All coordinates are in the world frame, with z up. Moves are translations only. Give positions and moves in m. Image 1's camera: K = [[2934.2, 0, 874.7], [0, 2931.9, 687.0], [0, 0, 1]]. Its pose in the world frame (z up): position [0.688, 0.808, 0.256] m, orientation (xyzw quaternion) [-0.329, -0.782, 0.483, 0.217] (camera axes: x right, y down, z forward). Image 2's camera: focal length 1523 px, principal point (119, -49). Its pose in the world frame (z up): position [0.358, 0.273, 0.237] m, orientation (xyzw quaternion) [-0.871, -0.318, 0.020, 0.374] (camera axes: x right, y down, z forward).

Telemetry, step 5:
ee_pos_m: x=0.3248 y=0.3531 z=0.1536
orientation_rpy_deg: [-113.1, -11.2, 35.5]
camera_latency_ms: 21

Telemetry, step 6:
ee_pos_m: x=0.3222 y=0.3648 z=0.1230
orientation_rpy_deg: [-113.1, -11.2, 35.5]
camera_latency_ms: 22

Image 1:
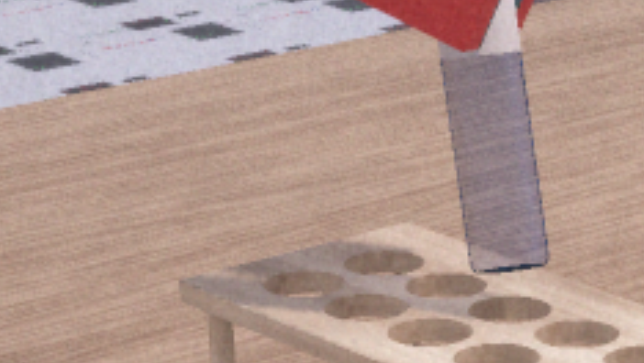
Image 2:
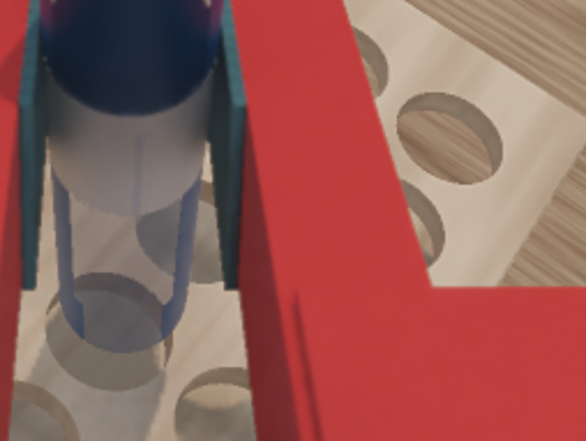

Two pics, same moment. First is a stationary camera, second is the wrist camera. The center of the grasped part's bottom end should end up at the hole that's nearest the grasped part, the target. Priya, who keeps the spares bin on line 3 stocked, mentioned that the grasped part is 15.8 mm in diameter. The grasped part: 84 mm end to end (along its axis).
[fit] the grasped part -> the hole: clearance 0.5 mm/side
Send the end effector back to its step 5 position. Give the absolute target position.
x=0.3248 y=0.3531 z=0.1536
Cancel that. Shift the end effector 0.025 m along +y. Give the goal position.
x=0.3222 y=0.3898 z=0.1230
